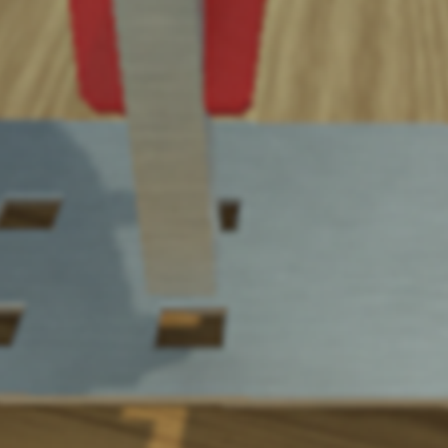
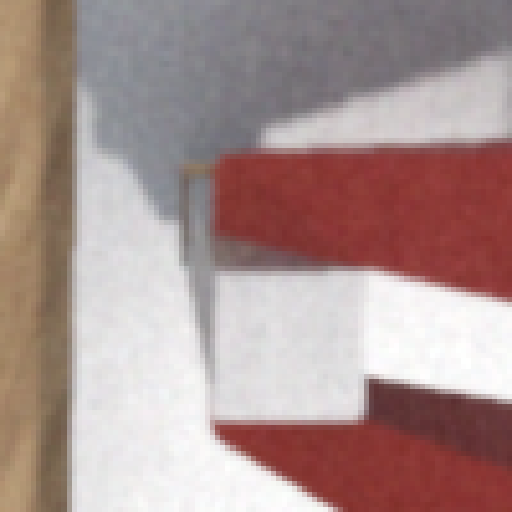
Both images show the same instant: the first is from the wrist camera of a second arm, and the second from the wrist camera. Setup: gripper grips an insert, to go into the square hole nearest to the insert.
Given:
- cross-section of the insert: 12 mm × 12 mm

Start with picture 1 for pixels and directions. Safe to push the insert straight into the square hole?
Yes. It's lined up and straight, so slide it straight in.

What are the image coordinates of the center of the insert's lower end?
(185, 275)

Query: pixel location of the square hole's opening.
(190, 326)

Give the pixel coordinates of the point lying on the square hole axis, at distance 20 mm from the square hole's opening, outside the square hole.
(182, 234)

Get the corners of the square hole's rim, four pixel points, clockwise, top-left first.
(160, 305), (227, 306), (222, 348), (152, 348)

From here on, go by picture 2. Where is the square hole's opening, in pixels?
(234, 215)

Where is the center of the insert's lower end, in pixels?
(241, 230)

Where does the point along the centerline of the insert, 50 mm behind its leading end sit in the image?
(285, 334)

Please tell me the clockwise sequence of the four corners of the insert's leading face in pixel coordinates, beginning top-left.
(189, 177), (295, 177), (292, 281), (187, 282)

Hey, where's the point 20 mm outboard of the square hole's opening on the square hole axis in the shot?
(247, 246)

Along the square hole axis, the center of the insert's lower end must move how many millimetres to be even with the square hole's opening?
11.4 mm

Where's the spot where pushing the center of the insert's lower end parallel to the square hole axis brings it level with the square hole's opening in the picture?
(234, 213)

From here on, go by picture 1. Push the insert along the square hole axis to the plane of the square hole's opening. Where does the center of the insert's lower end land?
(189, 326)
